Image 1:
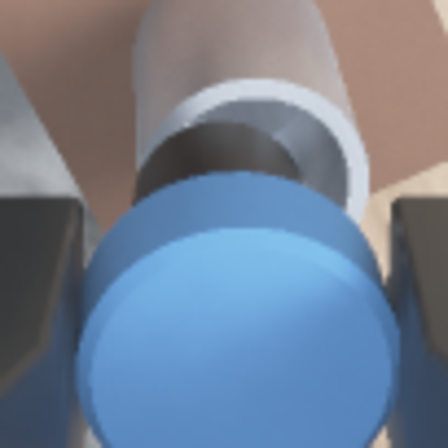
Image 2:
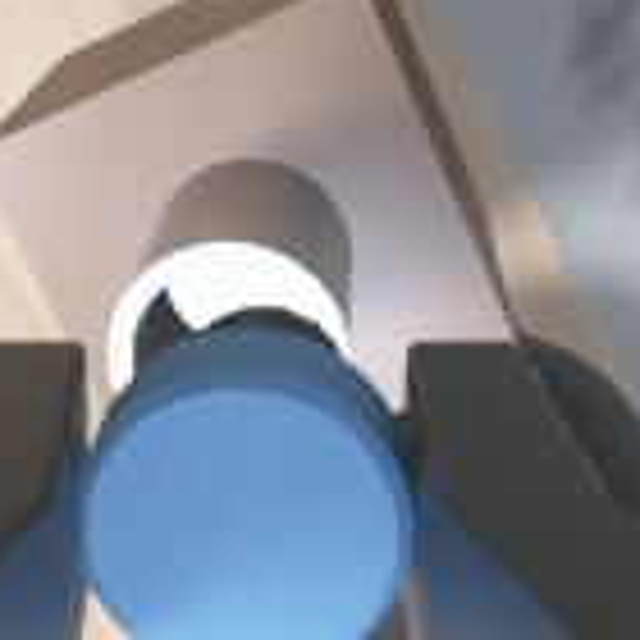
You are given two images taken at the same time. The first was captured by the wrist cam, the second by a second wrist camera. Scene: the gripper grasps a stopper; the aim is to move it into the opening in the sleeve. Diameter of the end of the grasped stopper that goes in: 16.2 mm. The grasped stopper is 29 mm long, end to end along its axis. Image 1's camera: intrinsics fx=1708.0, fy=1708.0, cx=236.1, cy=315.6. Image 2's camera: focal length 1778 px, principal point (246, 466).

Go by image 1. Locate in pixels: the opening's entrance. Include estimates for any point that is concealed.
(253, 187)

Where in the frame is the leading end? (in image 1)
(218, 199)

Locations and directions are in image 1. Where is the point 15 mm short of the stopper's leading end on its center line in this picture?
(229, 285)

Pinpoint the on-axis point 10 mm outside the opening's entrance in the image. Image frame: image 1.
(262, 240)

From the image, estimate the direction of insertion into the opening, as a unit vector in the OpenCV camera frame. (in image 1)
[-0.06, -0.49, 0.87]

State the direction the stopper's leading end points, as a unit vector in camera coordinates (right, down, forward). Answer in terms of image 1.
[-0.06, -0.49, 0.87]

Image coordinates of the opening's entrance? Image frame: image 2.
(228, 359)

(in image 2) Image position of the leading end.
(264, 388)

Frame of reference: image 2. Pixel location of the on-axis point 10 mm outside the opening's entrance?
(219, 401)

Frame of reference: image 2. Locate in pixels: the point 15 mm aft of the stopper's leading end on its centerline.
(253, 458)

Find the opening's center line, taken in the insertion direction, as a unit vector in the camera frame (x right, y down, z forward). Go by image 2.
[0.06, -0.38, 0.92]

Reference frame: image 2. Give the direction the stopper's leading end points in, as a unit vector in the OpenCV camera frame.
[0.06, -0.38, 0.92]

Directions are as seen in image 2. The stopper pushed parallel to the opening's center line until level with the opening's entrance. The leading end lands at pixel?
(267, 371)

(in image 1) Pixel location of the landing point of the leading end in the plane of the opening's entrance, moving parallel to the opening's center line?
(216, 178)

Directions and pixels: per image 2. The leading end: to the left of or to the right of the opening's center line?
Right

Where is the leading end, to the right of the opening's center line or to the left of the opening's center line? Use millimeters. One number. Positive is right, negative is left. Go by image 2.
+3
